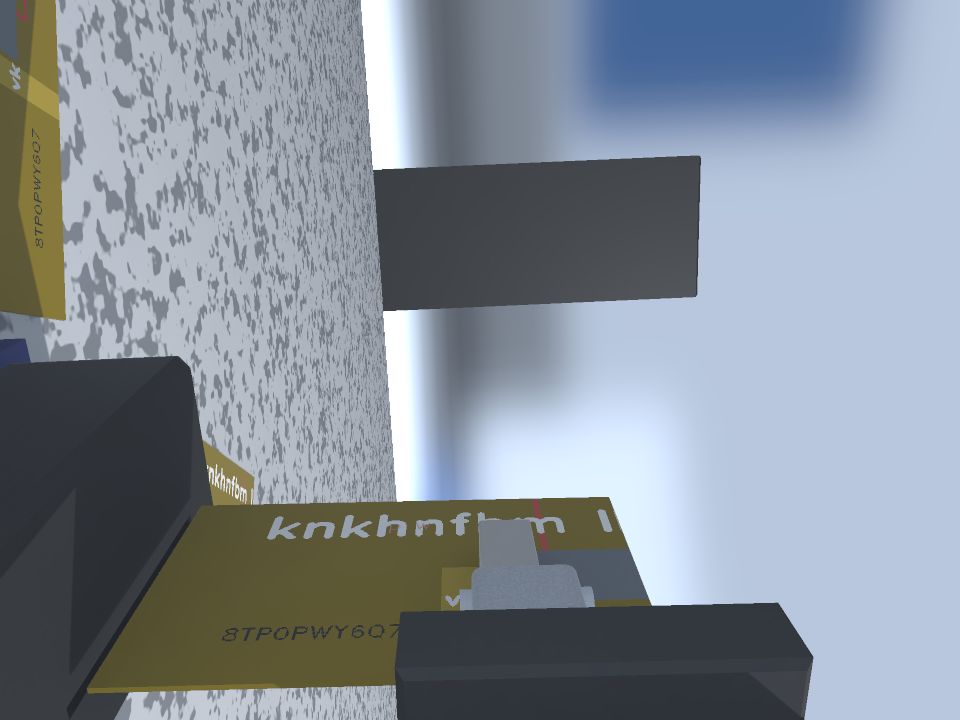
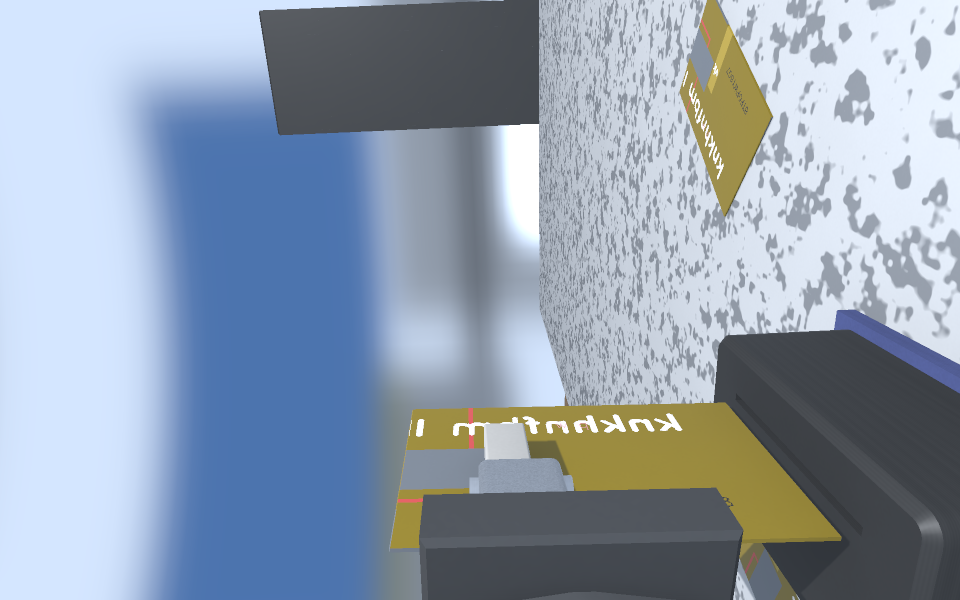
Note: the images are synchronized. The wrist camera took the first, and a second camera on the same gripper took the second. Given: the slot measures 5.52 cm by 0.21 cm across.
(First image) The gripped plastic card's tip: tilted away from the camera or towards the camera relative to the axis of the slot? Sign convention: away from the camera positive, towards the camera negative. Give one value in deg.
-1
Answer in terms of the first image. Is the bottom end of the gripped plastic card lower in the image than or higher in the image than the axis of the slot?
higher
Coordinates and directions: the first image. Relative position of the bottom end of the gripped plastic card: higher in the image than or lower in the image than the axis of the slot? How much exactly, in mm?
2.6 mm higher
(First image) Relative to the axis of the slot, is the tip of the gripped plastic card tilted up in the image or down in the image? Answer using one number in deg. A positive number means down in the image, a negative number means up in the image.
-1
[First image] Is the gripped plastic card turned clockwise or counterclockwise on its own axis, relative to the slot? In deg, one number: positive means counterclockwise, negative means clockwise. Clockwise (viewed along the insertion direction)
0
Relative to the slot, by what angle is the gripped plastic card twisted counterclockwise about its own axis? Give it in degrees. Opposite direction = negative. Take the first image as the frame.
0
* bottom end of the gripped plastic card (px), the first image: [154, 582]
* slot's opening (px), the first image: [141, 597]
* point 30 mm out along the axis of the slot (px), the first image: [310, 589]
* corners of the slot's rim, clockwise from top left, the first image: [189, 515], [191, 523], [70, 718], [67, 706]
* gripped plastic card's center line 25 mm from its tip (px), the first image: [295, 578]
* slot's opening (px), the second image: [787, 451]
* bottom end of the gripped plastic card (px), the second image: [773, 459]
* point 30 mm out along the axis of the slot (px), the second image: [657, 458]
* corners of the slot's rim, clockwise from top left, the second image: [736, 393], [861, 526], [860, 535], [736, 400]
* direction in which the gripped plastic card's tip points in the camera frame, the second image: [1.00, -0.02, 0.02]
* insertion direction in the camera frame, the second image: [1.00, -0.05, 0.01]
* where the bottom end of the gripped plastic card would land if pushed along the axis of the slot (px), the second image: [783, 458]
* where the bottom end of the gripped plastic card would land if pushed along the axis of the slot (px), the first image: [140, 582]
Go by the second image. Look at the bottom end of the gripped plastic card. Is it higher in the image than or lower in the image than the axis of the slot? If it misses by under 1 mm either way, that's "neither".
lower
